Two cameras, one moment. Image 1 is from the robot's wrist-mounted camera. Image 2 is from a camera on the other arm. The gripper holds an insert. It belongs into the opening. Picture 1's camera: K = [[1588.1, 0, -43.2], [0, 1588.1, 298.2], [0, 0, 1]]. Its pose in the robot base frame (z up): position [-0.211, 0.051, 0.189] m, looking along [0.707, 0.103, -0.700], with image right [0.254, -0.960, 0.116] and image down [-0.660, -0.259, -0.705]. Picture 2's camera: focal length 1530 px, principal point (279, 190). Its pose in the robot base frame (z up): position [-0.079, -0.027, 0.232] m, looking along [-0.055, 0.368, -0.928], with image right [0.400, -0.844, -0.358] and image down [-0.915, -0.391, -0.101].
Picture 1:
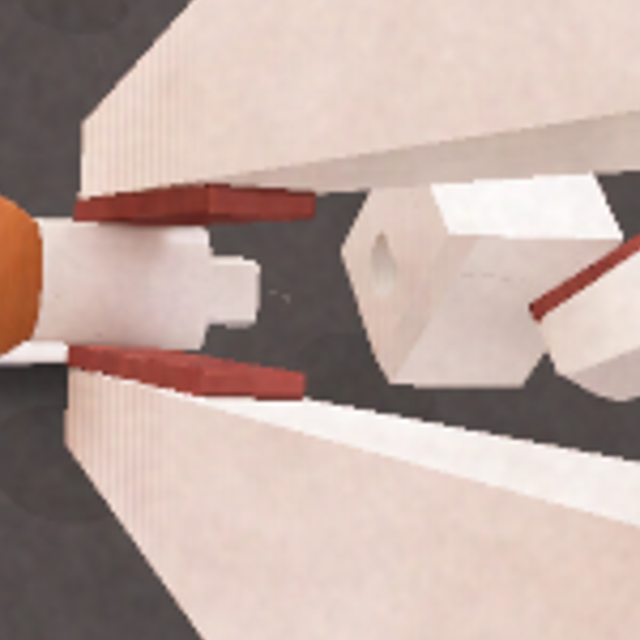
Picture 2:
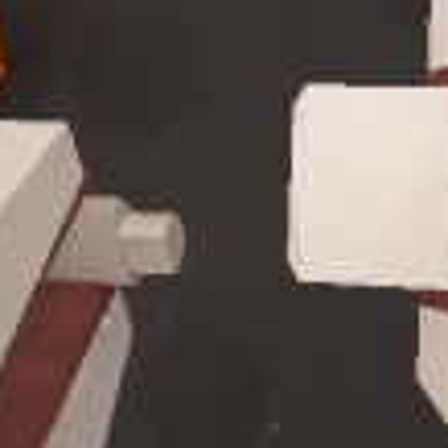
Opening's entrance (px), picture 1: (383, 264)
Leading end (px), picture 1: (250, 293)
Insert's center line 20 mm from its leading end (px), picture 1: (47, 281)
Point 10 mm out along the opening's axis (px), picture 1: (289, 261)
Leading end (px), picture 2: (174, 244)
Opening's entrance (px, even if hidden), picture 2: (330, 190)
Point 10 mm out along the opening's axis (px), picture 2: (239, 187)
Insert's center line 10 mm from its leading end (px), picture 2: (86, 240)
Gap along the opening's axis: 16.2 mm
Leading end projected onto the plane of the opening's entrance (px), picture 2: (320, 252)
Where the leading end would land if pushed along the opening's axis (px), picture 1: (409, 296)
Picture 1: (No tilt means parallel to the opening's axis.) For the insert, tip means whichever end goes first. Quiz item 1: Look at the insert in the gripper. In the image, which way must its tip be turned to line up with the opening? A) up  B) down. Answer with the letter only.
A
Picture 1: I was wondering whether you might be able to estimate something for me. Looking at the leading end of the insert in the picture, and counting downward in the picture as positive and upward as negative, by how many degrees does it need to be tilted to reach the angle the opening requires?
-2°
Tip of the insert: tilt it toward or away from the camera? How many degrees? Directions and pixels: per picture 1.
Toward, 2°
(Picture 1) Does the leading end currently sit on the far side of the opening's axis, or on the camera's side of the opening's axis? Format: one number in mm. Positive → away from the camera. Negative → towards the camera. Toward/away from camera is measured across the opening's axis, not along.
-5.9
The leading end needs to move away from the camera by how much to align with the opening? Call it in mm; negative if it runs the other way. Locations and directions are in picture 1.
5.9
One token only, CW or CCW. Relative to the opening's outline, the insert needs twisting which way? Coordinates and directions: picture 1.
CCW
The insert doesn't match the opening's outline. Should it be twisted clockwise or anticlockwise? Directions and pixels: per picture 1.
anticlockwise
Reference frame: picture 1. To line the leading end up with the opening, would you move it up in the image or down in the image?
Up
